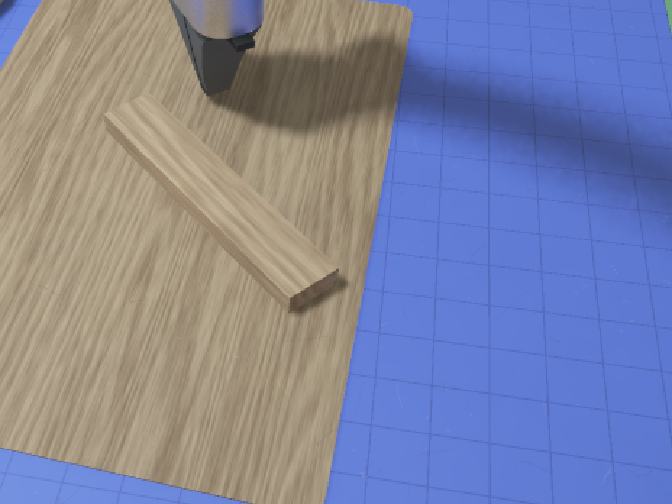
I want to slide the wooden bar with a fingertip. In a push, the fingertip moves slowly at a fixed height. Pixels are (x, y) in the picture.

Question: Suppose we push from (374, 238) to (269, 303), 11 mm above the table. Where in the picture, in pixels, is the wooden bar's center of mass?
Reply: (212, 193)

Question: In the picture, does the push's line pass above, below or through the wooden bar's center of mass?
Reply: Below it

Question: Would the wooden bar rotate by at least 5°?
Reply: Yes.
